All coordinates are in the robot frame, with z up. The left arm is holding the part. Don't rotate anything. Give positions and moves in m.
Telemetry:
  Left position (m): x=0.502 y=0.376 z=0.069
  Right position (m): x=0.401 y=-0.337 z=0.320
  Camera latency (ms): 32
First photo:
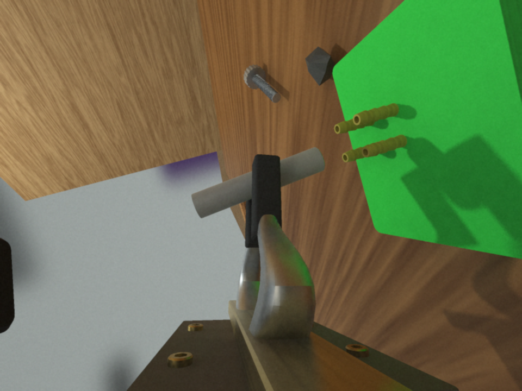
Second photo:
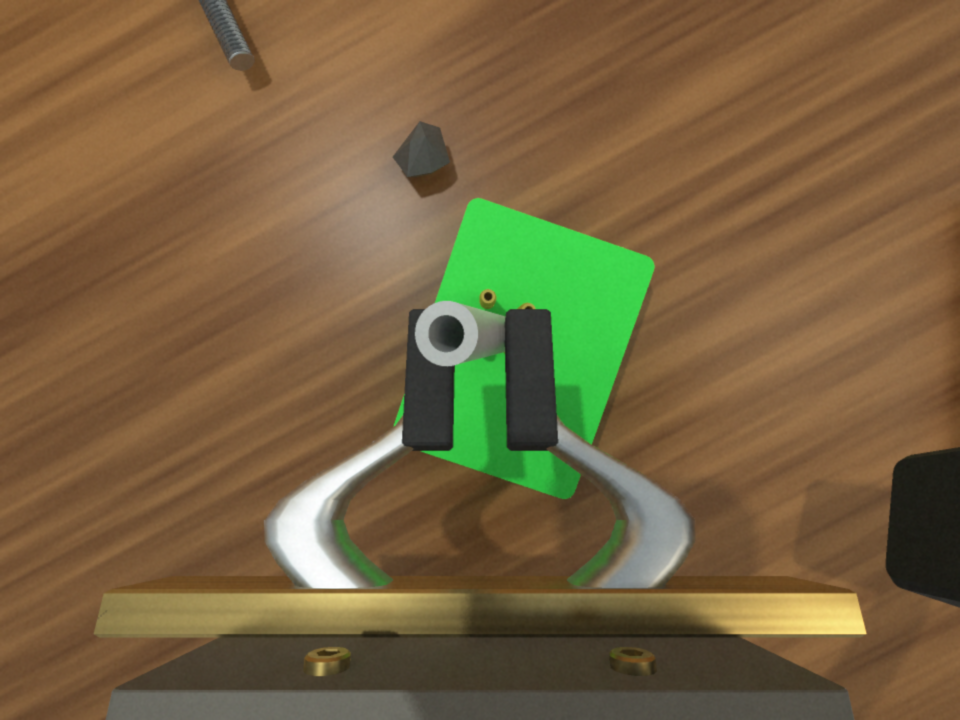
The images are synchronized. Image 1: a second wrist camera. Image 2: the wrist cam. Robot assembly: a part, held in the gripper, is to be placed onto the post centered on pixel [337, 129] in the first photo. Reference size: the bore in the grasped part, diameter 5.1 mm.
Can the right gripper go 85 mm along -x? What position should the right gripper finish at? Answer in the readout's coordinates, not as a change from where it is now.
x=0.316 y=-0.337 z=0.320
